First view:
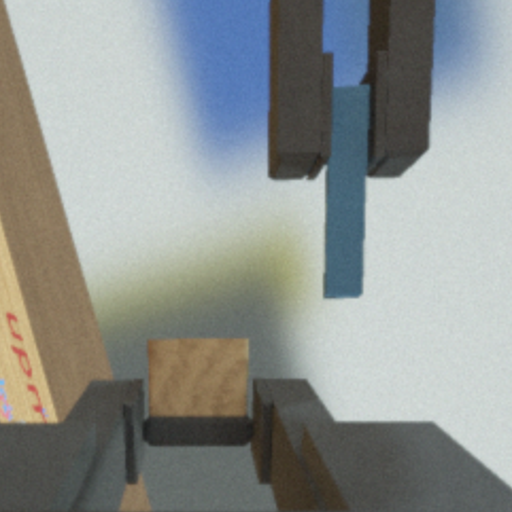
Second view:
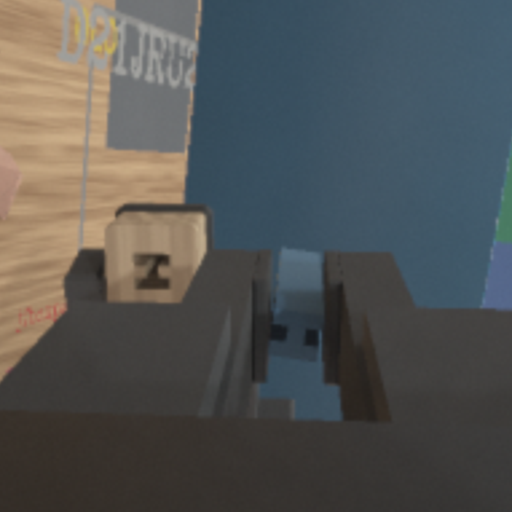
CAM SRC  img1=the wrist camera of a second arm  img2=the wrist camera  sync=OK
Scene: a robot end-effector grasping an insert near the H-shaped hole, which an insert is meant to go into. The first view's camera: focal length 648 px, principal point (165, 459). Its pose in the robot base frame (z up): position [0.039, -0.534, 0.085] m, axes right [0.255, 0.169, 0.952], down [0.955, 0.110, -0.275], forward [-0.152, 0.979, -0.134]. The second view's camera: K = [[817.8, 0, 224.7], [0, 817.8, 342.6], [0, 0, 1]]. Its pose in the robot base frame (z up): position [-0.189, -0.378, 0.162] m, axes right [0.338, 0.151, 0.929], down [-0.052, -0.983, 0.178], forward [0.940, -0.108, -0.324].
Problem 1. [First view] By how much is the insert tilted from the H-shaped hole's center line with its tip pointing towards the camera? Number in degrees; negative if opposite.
0
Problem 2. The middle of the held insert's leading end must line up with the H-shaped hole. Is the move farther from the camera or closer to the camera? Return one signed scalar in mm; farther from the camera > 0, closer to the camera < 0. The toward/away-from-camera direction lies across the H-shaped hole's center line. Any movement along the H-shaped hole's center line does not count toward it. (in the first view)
-8.2
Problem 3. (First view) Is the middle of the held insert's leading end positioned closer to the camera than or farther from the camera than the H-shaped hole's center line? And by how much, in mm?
8.2 mm farther
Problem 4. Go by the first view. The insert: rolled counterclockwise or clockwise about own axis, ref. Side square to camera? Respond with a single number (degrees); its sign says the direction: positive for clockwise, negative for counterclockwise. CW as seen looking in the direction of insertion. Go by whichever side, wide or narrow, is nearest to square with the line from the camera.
-6
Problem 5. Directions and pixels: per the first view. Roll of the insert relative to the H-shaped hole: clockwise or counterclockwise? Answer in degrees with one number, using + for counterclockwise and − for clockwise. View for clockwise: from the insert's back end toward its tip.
-8
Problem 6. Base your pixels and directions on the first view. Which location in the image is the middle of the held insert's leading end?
(342, 296)
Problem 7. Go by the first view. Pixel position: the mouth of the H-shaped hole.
(197, 341)
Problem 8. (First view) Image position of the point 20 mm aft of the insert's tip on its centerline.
(344, 210)
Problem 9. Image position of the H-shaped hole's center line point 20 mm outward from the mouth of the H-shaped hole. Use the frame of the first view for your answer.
(196, 254)
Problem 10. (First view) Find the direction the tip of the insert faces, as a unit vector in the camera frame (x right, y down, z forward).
[0.01, 0.99, 0.13]
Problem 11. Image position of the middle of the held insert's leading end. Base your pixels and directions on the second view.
(297, 269)
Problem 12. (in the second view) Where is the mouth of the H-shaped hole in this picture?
(151, 271)
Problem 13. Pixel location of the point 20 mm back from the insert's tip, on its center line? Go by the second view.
(296, 293)
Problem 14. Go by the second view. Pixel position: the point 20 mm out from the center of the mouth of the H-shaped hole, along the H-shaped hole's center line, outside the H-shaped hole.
(135, 294)
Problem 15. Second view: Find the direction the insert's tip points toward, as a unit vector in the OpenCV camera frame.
[0.09, -0.33, 0.94]
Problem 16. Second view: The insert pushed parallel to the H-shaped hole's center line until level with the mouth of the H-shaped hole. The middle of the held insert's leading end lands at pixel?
(297, 258)
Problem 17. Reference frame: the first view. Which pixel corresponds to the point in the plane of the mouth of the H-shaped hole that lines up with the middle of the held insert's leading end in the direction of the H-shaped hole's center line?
(341, 340)
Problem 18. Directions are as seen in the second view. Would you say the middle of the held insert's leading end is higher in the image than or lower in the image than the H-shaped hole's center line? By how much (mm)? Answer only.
4.1 mm higher
